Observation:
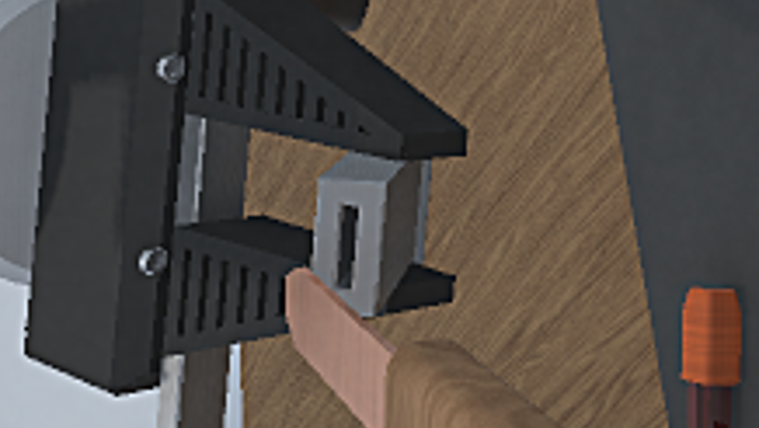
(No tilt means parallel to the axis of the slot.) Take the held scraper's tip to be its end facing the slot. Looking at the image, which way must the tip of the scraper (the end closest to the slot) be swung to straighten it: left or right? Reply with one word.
right
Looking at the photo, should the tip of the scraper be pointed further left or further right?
It should be pointed further right.
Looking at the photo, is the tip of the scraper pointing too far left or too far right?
It's pointing too far left.
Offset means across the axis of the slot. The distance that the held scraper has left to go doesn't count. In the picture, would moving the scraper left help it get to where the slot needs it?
No
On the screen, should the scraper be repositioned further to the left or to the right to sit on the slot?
It should be repositioned further to the right.
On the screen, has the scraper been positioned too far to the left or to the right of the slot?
It has been positioned too far to the left.
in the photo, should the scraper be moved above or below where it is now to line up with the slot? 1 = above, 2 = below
1
